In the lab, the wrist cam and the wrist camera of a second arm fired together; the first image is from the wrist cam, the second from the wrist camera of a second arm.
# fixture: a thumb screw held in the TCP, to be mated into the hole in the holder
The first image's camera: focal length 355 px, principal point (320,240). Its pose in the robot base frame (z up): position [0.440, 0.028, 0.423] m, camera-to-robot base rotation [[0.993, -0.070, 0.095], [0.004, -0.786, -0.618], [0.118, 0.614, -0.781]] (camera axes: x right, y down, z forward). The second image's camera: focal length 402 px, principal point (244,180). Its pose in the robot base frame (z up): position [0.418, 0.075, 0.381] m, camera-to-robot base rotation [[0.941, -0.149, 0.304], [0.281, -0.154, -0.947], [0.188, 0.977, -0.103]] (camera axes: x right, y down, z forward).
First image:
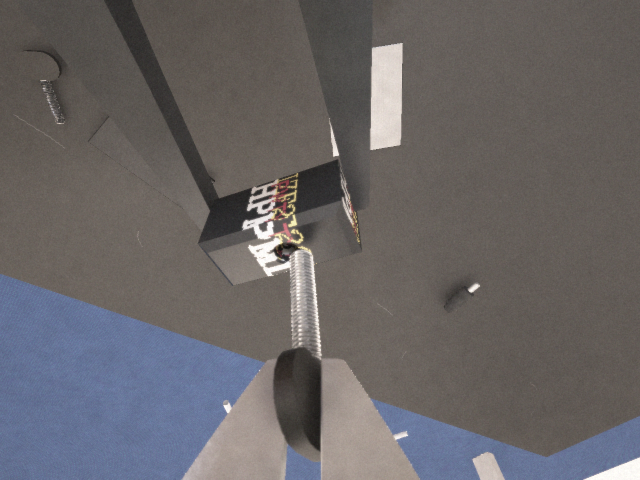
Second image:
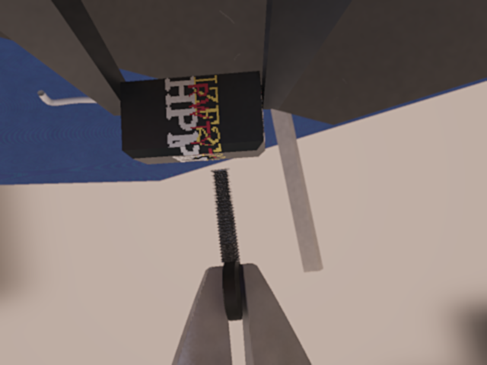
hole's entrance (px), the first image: (287,253)
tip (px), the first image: (301,257)
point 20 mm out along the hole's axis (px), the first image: (279,332)
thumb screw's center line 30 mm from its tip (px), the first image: (309,407)
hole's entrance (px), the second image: (204,157)
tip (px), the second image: (220,169)
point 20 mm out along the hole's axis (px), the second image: (208,238)
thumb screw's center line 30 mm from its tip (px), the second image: (234,289)
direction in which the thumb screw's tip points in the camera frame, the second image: [-0.11, -0.99, -0.01]
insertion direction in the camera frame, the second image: [-0.06, -1.00, 0.08]
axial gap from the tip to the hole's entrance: 3.3 mm
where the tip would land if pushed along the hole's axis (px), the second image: (219,156)
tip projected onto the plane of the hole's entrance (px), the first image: (301,246)
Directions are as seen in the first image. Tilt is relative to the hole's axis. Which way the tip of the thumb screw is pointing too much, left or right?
It points too much to the left.
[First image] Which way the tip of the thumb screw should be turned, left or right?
It should be turned to the right.
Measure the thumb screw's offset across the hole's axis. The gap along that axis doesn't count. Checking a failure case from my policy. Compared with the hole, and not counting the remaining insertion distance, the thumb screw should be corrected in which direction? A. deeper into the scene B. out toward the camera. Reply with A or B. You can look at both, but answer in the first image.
A
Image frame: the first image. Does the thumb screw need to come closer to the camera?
No.
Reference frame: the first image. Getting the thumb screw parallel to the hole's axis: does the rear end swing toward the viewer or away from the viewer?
toward
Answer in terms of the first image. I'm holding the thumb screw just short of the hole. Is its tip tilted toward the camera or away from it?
Toward the camera.
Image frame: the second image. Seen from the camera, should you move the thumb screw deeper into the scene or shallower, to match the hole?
Deeper
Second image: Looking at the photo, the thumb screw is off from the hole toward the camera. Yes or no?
Yes
